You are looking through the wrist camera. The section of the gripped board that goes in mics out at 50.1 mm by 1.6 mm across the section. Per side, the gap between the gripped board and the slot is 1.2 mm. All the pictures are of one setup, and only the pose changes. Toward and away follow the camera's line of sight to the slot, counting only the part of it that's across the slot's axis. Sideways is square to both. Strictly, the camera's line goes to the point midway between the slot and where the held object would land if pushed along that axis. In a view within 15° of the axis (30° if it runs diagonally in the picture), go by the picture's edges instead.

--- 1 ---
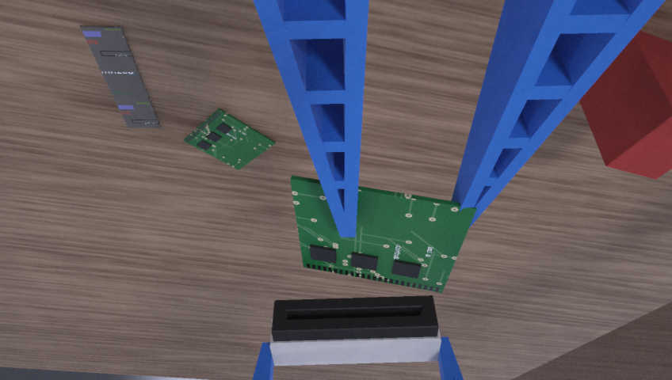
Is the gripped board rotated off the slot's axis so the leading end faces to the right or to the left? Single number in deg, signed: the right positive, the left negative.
-1.9
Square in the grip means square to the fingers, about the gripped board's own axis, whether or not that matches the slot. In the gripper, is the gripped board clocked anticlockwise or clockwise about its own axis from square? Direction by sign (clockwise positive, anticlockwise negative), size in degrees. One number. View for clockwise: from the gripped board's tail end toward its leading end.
12.7
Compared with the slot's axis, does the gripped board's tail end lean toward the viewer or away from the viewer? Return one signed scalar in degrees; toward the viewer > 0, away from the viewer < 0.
12.3
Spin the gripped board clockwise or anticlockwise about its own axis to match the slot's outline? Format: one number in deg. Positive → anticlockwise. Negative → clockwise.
12.7
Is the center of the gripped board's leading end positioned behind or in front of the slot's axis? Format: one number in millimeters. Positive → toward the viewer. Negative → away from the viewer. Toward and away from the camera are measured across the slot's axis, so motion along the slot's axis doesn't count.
-1
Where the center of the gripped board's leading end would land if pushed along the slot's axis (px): (371, 310)

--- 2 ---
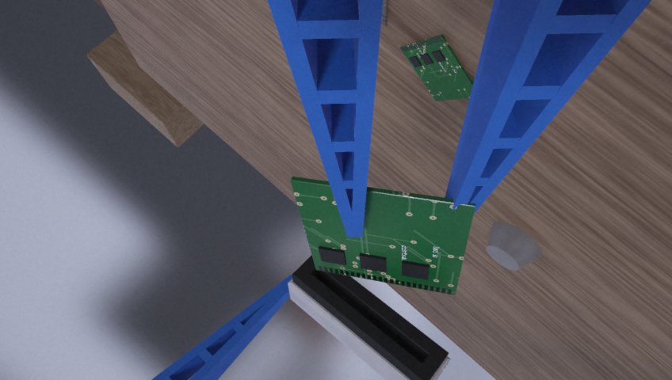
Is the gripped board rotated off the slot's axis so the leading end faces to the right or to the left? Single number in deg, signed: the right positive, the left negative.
6.1
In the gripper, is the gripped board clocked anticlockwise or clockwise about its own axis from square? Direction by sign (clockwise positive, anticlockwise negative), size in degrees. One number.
15.1
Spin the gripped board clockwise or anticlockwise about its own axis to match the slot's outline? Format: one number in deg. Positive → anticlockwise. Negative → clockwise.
-26.7
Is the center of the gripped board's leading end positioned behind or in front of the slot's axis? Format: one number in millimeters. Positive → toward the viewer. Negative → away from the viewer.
-8
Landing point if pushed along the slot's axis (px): (381, 294)

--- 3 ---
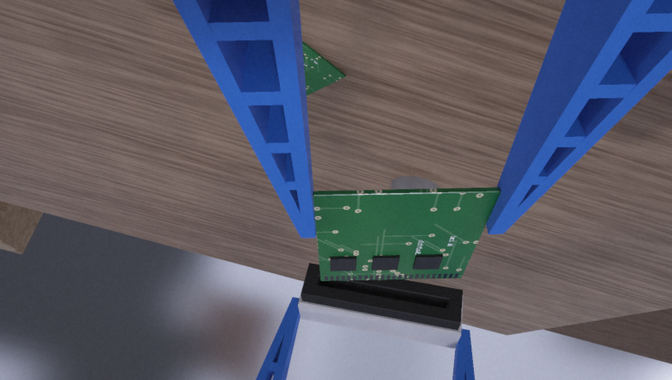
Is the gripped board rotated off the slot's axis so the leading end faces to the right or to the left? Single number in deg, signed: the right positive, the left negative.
-1.0
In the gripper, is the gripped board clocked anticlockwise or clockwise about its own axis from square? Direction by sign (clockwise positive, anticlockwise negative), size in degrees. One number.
0.0
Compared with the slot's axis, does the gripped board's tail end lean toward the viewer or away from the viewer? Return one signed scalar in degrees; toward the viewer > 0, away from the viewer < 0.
1.4
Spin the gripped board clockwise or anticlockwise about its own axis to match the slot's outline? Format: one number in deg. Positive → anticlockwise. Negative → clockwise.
-12.7
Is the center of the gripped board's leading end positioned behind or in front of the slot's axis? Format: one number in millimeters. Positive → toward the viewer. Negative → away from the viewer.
4
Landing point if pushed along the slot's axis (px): (387, 301)

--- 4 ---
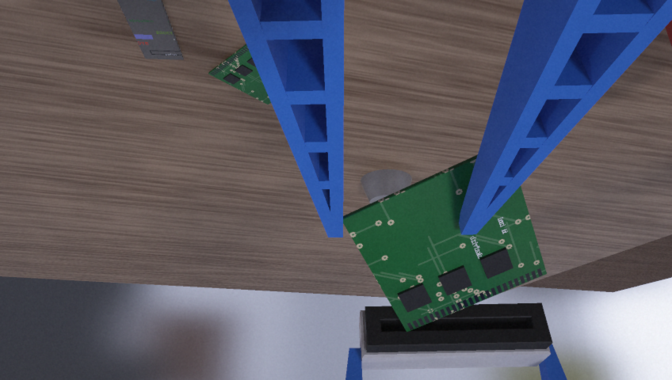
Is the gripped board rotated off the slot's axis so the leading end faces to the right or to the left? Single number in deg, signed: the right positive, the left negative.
30.6
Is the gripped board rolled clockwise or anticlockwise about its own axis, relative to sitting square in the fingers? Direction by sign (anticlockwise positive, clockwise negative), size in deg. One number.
7.1
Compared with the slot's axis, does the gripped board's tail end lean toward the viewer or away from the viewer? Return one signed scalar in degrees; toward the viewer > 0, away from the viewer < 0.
-1.2
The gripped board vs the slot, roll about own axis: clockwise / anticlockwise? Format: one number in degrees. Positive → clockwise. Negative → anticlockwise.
-11.4
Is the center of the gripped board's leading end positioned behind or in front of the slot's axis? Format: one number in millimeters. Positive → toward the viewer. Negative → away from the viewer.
-6
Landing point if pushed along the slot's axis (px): (469, 311)

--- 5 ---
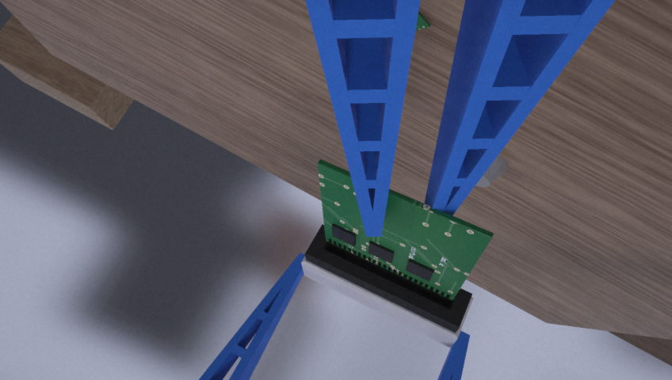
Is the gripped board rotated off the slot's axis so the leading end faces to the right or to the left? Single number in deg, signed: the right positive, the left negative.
-0.2
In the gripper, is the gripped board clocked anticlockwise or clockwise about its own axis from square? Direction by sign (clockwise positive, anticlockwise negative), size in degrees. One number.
28.5
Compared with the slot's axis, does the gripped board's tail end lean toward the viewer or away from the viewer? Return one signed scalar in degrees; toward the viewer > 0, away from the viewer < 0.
0.0
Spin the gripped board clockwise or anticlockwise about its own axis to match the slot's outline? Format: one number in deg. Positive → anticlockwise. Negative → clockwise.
0.0
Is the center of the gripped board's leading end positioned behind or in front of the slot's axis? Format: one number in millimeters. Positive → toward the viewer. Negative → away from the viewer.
1
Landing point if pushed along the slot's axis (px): (386, 274)

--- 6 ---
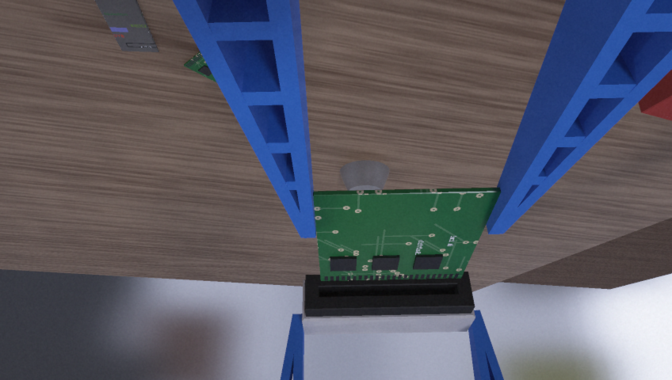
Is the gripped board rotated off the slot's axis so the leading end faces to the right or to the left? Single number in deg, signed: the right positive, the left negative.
0.0
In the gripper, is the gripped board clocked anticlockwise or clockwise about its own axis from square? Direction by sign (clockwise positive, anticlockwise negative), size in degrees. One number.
0.0
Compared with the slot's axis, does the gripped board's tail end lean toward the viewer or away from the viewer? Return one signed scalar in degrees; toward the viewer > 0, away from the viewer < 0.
0.0
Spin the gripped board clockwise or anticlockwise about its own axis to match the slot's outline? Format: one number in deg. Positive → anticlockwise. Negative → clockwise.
0.0
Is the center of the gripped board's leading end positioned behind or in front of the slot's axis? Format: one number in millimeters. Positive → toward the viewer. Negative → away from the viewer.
0
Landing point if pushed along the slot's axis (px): (388, 290)

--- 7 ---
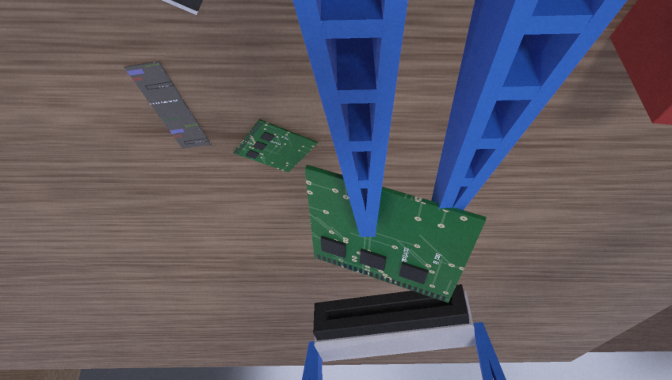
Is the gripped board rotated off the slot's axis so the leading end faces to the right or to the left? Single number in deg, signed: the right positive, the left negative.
-10.5
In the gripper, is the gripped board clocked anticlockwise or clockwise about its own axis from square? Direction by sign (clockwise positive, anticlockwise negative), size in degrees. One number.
21.5
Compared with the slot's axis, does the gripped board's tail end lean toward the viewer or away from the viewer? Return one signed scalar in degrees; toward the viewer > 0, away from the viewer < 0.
12.5
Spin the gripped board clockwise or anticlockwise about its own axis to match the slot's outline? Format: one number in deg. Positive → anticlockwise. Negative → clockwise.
21.5
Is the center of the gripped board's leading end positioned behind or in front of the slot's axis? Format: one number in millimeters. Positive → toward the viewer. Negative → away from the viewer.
6
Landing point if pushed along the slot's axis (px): (392, 320)

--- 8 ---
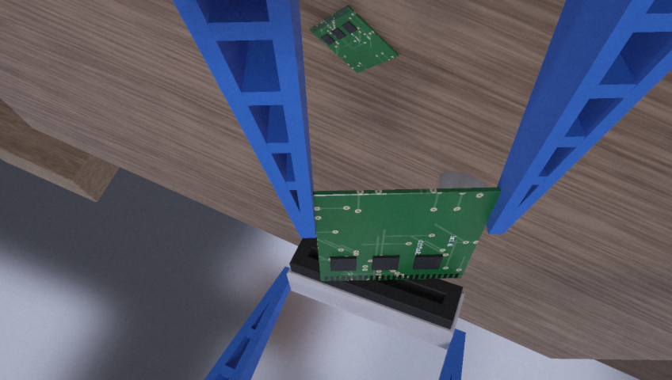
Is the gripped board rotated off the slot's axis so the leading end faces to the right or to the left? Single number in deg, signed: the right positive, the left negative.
-2.3
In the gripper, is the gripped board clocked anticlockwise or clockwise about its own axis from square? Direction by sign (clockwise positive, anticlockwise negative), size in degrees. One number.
0.0
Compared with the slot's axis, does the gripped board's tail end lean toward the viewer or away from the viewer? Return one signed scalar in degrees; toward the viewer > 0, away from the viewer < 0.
0.7
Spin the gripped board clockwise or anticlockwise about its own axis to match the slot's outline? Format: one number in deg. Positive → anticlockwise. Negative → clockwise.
-23.7
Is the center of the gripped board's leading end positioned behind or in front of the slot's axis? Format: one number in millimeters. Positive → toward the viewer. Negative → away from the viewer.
2
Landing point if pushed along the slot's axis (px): (390, 281)
